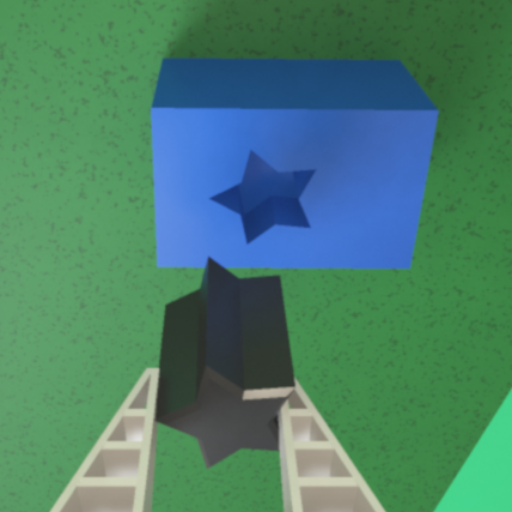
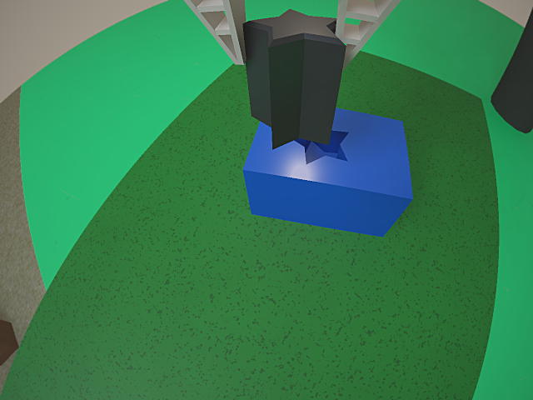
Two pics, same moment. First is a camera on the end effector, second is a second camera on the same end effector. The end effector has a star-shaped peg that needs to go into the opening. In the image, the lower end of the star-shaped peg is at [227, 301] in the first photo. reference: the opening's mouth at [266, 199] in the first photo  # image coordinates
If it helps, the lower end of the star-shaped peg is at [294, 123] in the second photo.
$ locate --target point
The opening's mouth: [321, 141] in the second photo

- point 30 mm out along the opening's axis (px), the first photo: [275, 263]
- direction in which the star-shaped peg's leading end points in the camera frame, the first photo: [0.00, -0.46, 0.89]
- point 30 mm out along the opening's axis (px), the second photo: [329, 89]
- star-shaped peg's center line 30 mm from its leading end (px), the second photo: [297, 50]
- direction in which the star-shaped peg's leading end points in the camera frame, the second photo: [0.04, 0.52, 0.85]
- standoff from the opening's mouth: 24.1 mm
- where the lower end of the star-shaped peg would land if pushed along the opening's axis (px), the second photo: [292, 164]
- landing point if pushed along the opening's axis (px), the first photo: [226, 247]
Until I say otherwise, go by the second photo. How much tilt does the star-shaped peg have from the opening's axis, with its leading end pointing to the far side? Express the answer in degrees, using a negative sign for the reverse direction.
0.0
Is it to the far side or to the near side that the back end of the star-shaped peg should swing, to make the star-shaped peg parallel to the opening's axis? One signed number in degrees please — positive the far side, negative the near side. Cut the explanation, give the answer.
0.0
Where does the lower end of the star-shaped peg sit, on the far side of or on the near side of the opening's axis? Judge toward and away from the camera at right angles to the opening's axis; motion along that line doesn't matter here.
near side
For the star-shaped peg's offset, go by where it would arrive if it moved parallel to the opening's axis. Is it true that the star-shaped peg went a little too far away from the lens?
No
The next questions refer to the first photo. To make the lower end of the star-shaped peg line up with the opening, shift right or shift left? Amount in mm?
right, 12.6 mm
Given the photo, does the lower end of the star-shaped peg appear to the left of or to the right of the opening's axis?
left
